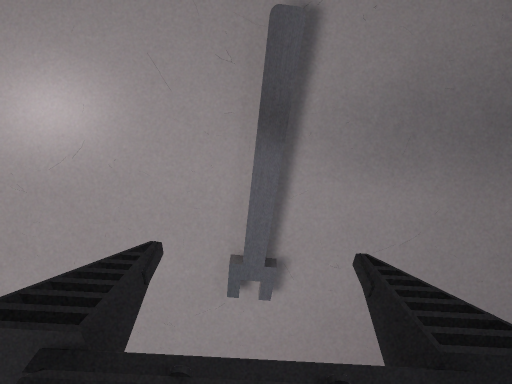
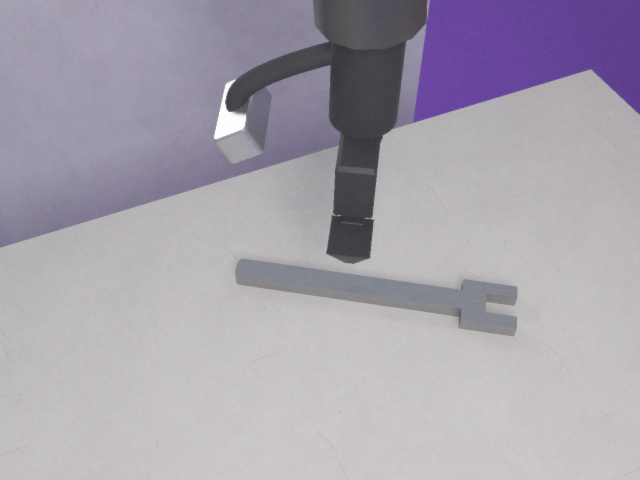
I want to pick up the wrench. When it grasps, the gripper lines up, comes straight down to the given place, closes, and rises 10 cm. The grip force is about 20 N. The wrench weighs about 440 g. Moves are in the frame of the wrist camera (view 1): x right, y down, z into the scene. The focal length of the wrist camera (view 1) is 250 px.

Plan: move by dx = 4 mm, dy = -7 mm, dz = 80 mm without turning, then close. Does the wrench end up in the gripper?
No
